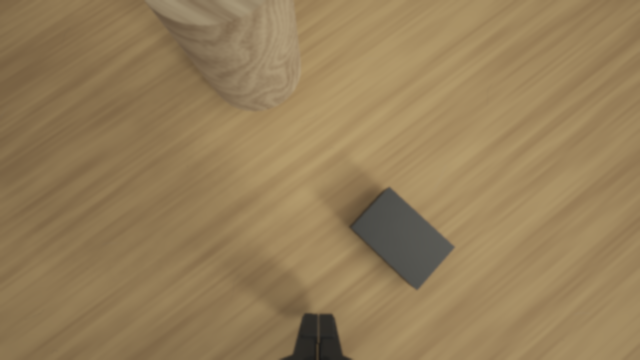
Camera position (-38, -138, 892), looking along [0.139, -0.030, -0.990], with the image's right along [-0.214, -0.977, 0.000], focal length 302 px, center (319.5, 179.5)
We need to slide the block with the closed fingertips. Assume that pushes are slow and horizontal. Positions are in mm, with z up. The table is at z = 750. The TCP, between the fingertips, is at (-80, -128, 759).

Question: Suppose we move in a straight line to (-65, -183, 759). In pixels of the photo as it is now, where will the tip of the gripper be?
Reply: (434, 260)

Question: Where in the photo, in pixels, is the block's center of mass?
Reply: (398, 236)

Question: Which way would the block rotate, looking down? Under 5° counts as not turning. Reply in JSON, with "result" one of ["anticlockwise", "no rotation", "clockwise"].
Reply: {"result": "anticlockwise"}

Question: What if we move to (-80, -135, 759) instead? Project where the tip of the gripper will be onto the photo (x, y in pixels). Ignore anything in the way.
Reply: (334, 323)

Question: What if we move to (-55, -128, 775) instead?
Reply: (303, 271)

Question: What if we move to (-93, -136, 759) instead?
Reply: (342, 353)
